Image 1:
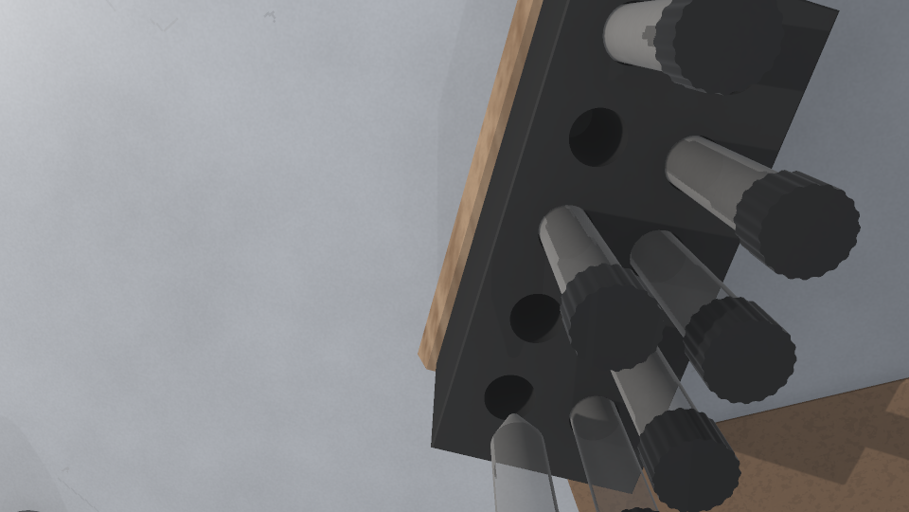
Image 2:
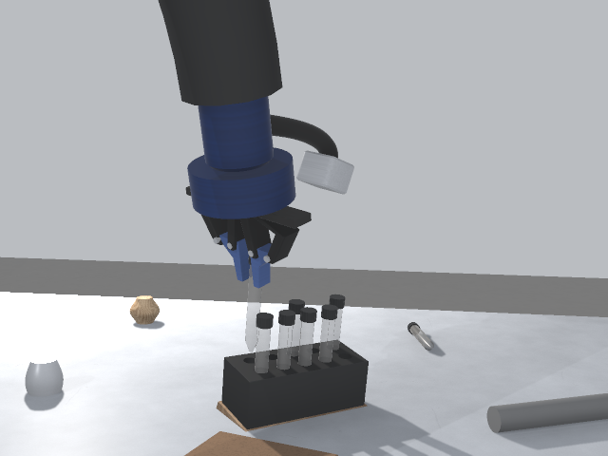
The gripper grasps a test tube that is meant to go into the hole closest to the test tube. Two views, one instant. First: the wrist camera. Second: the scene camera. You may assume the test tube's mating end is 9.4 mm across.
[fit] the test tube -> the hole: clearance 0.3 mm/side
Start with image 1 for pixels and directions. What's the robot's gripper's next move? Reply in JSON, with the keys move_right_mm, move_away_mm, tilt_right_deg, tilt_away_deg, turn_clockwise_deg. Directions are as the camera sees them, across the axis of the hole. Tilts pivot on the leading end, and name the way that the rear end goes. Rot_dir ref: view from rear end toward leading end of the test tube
{"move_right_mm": -0.2, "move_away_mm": -0.3, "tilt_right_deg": 0, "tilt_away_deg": 0, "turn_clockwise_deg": 0}
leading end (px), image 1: (513, 419)
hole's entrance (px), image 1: (509, 397)
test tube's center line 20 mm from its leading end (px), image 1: (523, 488)
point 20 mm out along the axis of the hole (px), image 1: (518, 460)
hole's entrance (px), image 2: (250, 360)
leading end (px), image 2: (250, 351)
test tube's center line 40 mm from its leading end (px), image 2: (254, 298)
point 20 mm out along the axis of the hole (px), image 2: (252, 334)
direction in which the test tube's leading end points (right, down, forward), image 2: [-0.08, 0.97, 0.24]
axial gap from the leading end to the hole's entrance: 7 mm
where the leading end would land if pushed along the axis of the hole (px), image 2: (250, 360)
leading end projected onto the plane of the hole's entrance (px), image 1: (511, 399)
